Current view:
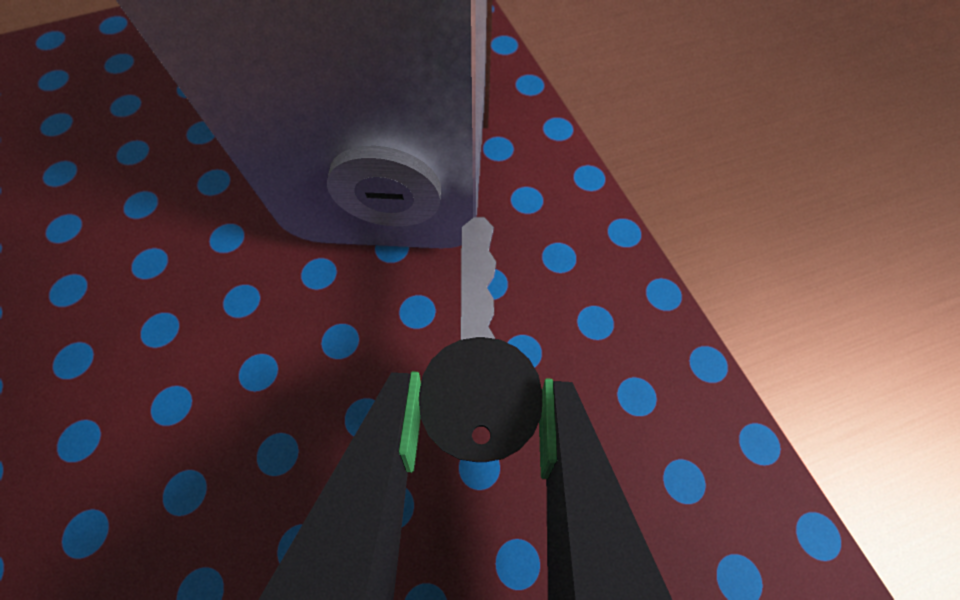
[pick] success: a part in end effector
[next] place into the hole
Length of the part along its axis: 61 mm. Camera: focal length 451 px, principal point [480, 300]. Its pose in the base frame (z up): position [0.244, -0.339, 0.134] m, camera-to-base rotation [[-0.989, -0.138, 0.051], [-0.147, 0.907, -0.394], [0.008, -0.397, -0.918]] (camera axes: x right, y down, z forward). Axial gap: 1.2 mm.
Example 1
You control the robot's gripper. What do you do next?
Tilt the part's tail end 3° left, pivoting on its tip. Move the part 24.9 mm left and 3.0 mm closer to the camera. Then push it straight in.
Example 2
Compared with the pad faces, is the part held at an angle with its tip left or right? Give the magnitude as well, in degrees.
left, 3°
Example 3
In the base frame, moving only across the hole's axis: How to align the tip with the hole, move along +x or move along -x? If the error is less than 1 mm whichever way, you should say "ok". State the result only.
+x
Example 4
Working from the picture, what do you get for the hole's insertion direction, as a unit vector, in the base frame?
[0.10, -1.00, 0.00]
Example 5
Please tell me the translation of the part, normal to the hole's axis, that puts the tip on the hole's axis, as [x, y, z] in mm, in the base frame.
[24.0, 2.3, 6.7]
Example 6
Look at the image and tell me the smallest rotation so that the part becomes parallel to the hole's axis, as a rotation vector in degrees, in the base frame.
[0, 0, -3]
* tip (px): [478, 219]
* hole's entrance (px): [384, 196]
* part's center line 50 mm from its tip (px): [480, 409]
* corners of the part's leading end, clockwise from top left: [473, 217], [484, 217], [483, 221], [473, 221]
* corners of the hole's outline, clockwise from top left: [364, 192], [402, 193], [404, 199], [366, 198]
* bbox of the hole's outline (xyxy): [364, 192, 404, 199]
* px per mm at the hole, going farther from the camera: 2.3
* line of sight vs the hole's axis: 55°
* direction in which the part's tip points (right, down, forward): [-0.01, -0.92, 0.40]
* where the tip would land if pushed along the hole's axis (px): [479, 215]
